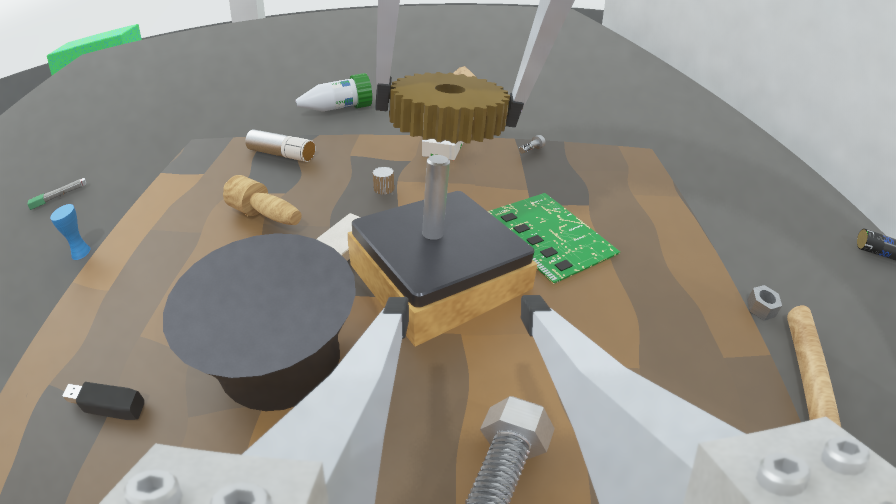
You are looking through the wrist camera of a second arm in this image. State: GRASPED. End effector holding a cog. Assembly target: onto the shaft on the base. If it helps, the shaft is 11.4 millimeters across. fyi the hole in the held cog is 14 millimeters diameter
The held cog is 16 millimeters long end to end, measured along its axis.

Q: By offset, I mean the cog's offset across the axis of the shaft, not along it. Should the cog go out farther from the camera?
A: No
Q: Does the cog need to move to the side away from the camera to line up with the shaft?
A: No
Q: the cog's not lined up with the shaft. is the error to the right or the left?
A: to the right
